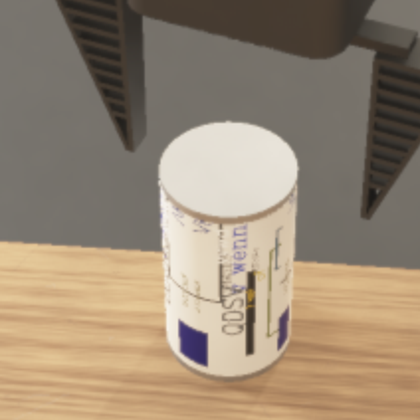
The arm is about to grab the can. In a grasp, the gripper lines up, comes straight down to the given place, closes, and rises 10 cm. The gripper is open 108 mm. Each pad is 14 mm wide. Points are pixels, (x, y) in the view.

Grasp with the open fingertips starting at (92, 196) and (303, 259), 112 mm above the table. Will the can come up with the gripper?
No.
